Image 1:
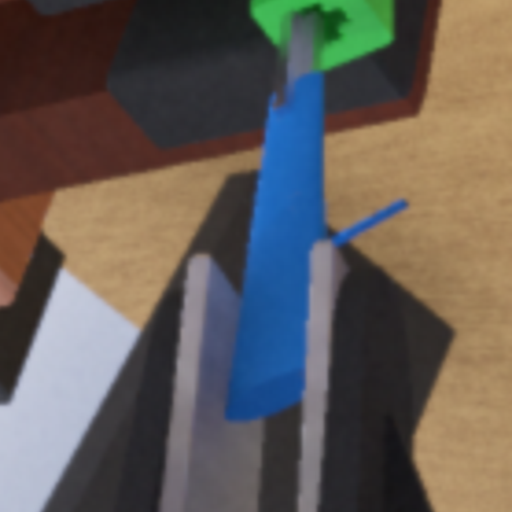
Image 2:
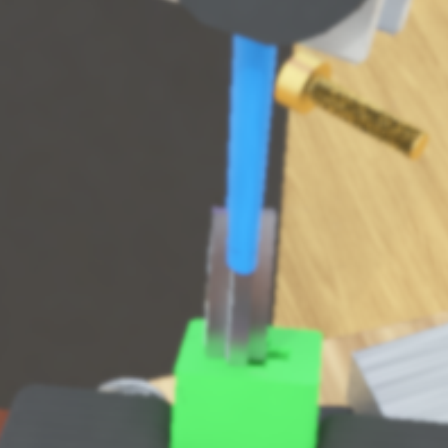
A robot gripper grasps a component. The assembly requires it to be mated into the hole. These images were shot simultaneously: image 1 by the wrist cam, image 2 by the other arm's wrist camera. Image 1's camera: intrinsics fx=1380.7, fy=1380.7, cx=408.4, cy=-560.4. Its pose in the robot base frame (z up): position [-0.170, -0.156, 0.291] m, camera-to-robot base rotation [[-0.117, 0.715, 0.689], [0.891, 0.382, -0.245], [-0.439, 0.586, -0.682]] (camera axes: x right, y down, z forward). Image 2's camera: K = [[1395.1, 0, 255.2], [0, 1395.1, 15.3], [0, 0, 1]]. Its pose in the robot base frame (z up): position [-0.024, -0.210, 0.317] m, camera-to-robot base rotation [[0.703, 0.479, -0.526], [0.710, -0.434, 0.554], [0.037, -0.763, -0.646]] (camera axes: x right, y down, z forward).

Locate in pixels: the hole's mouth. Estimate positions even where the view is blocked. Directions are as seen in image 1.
(322, 25)
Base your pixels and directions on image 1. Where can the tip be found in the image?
(302, 24)
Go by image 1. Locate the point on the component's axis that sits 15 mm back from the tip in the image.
(289, 193)
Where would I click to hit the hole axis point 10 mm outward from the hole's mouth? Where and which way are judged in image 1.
(316, 133)
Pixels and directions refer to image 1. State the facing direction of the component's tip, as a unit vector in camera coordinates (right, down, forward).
[-0.01, -0.40, 0.92]
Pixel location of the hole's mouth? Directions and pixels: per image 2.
(252, 350)
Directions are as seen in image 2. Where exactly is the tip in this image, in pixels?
(234, 355)
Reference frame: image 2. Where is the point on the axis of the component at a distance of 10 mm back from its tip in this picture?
(244, 196)
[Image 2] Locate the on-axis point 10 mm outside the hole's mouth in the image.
(262, 194)
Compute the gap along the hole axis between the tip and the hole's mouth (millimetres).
0
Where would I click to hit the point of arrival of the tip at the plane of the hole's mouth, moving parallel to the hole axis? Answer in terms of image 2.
(234, 357)
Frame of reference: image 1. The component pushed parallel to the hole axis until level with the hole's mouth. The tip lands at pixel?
(302, 23)
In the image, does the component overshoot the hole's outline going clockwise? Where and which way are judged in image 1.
No.
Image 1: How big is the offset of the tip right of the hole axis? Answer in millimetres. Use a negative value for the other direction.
-2
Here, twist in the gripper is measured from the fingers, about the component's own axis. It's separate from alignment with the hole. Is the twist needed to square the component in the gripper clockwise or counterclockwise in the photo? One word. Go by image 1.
clockwise
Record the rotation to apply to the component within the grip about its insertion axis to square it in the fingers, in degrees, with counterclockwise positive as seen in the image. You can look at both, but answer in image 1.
-25°
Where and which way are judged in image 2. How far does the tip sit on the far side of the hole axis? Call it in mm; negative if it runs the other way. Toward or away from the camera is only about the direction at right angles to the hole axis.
-1
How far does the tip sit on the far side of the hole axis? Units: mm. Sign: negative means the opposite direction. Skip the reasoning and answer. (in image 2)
-1
